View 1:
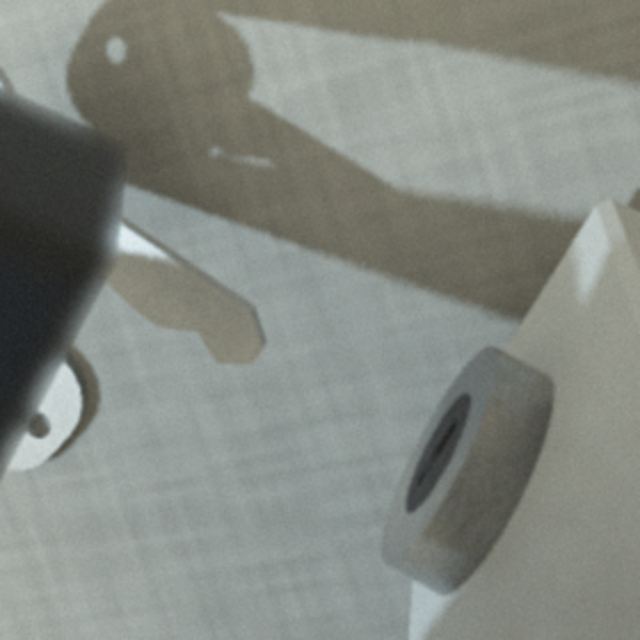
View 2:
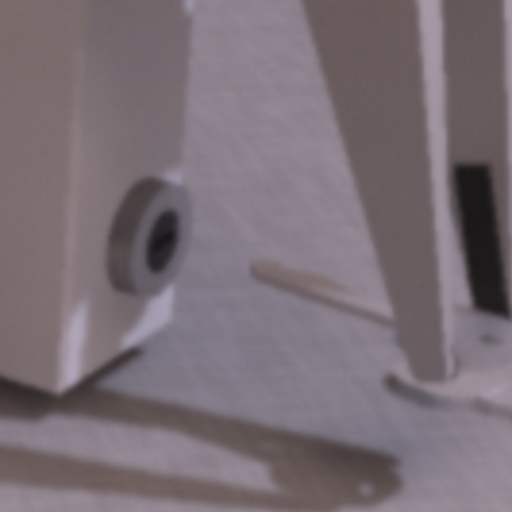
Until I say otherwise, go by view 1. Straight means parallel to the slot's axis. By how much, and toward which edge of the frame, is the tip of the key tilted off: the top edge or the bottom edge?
5° toward the bottom edge

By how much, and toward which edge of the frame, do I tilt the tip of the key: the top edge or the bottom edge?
5° toward the top edge

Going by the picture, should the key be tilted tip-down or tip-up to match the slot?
tip-up
